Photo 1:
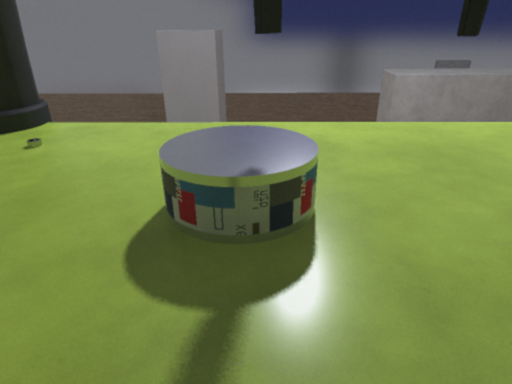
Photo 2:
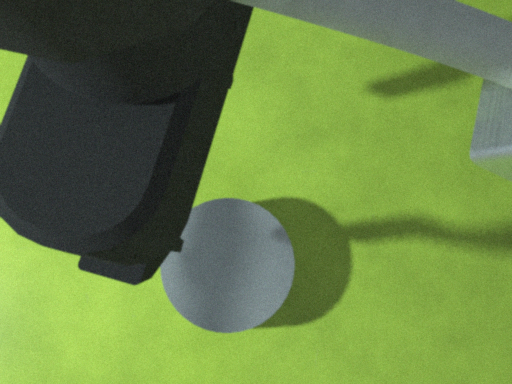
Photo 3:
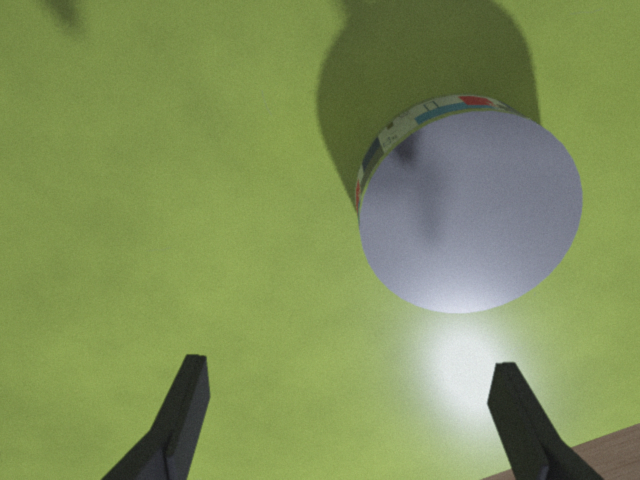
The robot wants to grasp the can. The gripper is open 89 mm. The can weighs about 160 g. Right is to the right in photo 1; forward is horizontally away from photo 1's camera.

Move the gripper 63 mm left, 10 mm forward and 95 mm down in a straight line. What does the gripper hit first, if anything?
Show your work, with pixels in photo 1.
Path of the gripper's tip: [354, 34] to [230, 202]
Height above the table: 90 mm to -5 mm
After 67 mm, a finger hits the can at [201, 133].
Answer: The can
